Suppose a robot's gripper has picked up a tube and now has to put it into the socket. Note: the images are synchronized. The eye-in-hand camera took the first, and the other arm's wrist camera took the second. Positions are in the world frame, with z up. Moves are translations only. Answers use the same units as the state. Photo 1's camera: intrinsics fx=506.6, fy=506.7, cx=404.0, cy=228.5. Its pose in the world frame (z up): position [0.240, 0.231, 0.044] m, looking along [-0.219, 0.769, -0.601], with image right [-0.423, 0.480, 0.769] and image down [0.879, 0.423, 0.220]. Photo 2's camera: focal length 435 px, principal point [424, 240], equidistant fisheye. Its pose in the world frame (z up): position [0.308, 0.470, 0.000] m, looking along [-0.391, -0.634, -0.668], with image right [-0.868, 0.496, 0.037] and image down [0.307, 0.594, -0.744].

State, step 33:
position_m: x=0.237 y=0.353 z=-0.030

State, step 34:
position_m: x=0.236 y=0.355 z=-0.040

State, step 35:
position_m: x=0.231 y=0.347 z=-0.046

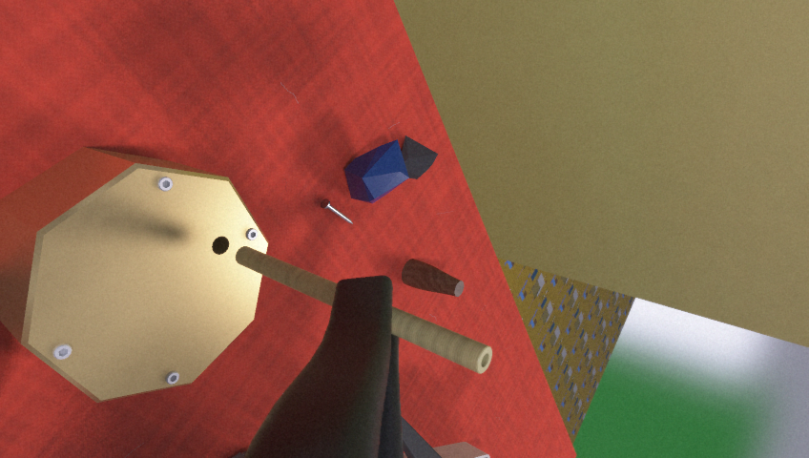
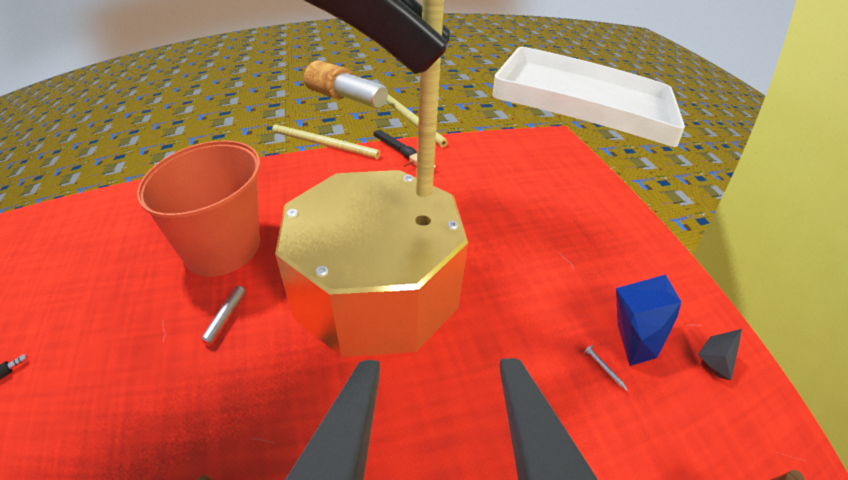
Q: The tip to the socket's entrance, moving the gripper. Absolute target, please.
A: x=0.231 y=0.347 z=-0.061
